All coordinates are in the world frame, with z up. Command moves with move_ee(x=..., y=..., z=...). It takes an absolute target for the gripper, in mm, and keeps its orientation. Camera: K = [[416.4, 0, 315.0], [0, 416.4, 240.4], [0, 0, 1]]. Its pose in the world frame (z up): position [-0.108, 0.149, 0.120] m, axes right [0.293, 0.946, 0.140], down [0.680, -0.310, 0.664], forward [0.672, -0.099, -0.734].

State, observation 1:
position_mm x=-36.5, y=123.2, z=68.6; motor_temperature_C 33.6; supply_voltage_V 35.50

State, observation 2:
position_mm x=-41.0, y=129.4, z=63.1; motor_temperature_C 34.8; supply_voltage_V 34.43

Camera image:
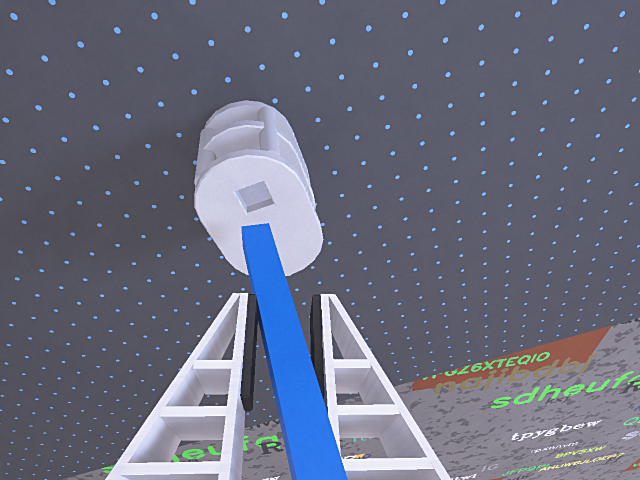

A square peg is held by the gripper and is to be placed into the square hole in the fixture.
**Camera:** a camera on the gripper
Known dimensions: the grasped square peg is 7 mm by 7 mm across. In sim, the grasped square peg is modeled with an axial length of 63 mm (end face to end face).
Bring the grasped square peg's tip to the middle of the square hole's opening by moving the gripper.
move_ee(x=-47.2, y=132.0, z=56.4)
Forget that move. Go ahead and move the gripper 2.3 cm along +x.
move_ee(x=-18.0, y=129.4, z=63.1)
